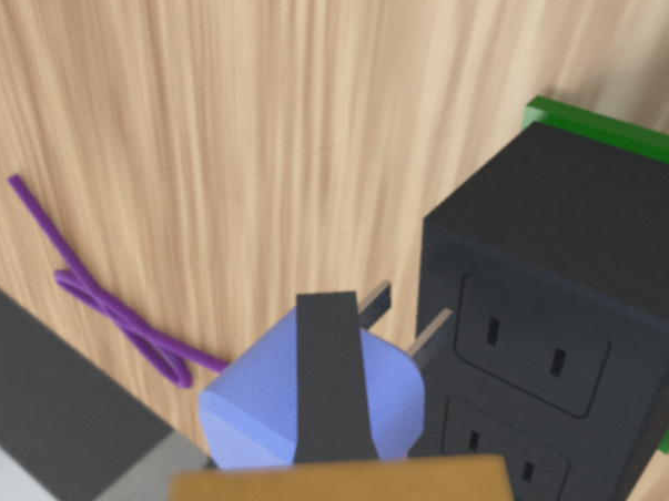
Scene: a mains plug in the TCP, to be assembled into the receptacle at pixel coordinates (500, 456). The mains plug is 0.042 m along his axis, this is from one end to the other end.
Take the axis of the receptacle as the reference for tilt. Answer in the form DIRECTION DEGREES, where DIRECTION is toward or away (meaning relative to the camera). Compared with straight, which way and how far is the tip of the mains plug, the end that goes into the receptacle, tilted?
toward 2.5
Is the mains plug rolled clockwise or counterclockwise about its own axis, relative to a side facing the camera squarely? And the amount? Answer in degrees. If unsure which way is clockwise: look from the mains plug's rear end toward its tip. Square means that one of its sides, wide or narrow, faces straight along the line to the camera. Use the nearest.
28.0 degrees counterclockwise
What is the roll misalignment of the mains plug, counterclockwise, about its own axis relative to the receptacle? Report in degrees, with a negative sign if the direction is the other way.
0.5
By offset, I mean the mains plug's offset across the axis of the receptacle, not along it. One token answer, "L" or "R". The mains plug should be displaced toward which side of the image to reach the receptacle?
R
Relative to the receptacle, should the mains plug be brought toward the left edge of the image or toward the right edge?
It should be brought toward the right edge.
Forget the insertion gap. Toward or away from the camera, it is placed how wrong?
Too much toward the camera
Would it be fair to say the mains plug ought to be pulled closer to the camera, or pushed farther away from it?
pushed
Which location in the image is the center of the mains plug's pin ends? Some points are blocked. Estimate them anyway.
[418, 306]
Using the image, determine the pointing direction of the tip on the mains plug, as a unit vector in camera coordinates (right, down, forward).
[0.63, -0.60, 0.49]
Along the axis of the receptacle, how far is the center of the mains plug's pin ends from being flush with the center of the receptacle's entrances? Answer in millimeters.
7.7 mm
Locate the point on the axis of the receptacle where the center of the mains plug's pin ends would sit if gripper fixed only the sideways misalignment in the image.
[481, 481]
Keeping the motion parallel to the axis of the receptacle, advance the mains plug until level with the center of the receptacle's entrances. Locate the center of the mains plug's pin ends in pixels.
[442, 282]
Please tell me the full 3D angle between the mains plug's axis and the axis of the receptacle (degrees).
2.7
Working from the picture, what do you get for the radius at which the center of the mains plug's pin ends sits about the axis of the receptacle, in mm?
43.0
